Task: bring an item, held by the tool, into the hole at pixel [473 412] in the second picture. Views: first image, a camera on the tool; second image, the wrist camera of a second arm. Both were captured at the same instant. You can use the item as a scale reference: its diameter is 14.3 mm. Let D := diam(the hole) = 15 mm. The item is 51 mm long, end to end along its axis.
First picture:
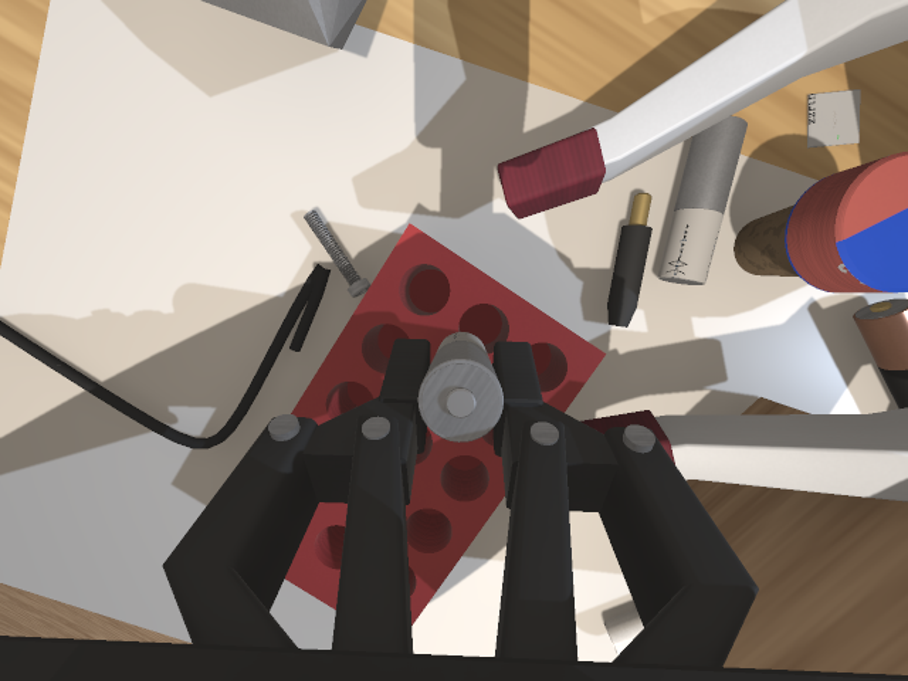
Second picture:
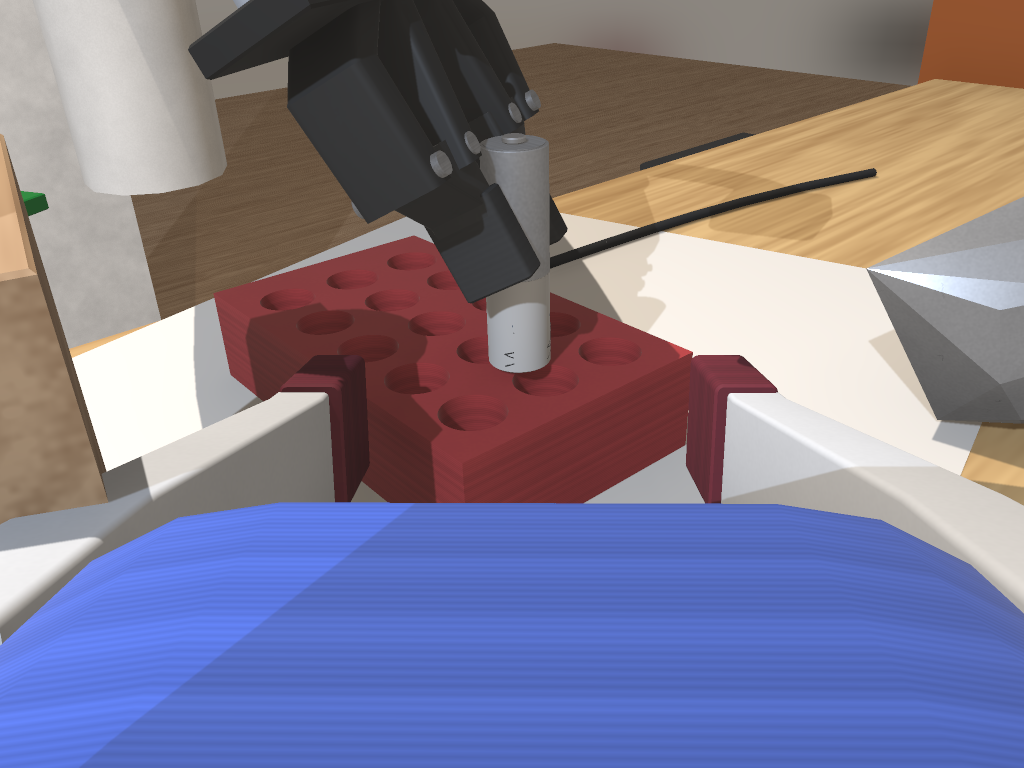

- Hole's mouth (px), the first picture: (542, 367)
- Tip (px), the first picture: (461, 356)
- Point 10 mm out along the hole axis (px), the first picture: (549, 374)
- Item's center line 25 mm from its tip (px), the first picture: (461, 372)
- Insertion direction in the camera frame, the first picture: [0.02, -0.11, 0.99]
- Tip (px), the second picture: (519, 359)
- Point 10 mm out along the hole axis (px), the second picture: (470, 370)
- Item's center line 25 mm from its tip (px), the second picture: (517, 257)
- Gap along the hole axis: 1.0 mm
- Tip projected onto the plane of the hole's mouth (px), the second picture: (519, 363)
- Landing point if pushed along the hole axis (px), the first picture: (461, 355)

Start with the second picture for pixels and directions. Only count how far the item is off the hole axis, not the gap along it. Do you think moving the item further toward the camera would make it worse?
No
